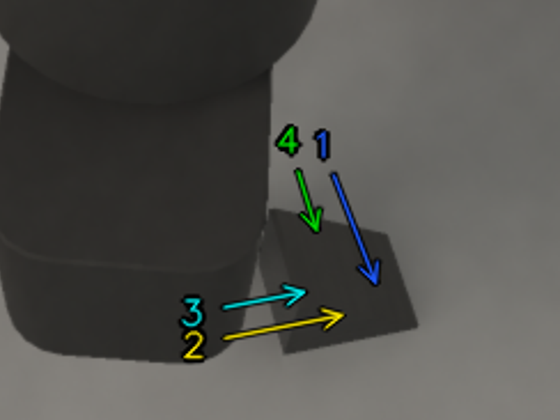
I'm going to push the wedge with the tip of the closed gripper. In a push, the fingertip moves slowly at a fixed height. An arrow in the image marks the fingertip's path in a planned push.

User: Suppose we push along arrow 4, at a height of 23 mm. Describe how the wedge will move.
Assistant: It slides along with almost no turn.
